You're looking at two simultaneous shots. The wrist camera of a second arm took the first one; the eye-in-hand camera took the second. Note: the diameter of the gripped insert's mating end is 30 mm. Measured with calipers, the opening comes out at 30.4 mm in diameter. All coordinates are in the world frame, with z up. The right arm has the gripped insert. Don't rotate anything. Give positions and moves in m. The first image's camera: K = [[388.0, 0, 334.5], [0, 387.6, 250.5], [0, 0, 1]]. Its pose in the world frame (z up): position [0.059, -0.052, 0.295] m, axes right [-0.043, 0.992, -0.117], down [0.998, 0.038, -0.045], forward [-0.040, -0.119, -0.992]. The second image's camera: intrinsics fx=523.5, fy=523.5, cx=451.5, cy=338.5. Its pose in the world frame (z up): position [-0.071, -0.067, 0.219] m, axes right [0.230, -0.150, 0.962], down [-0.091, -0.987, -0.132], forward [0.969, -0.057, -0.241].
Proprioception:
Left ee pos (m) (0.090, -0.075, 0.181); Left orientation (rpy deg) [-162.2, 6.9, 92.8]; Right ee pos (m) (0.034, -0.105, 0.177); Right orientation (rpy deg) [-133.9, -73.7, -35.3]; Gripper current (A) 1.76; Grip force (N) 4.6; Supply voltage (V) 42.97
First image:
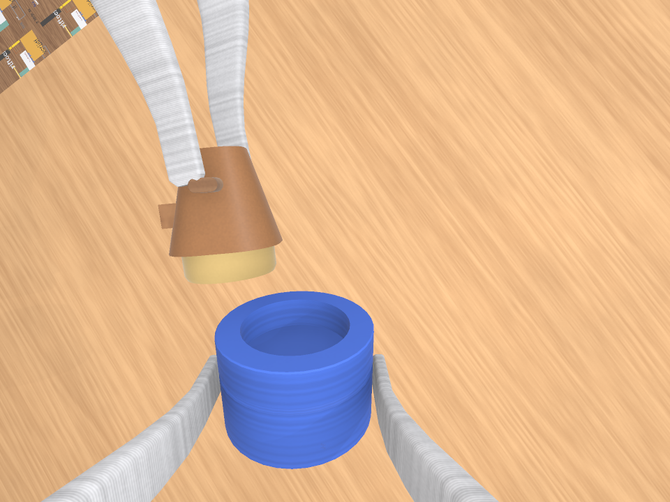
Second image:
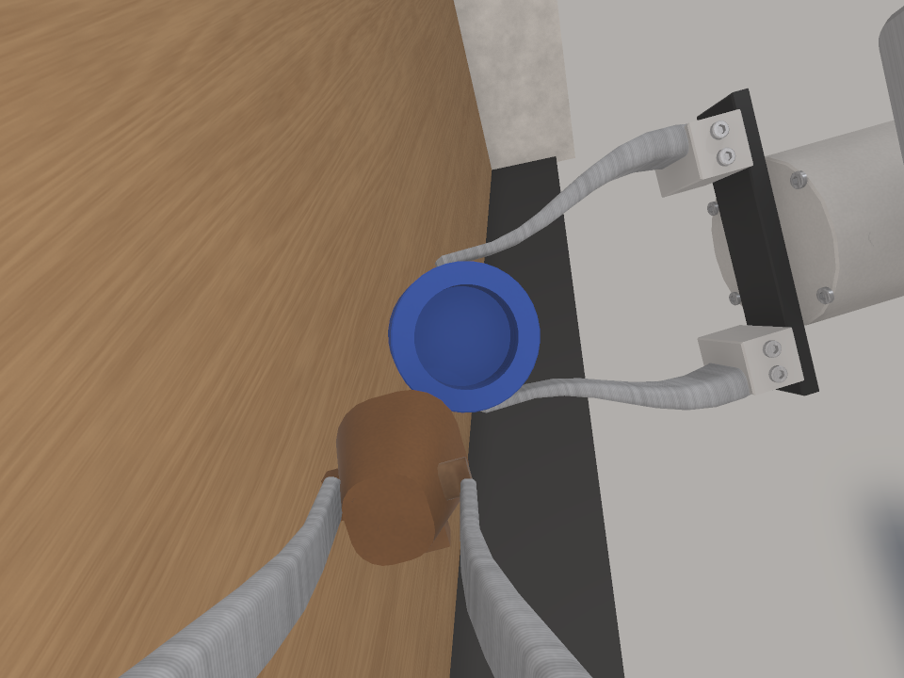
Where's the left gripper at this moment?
(0.090, -0.075, 0.181)
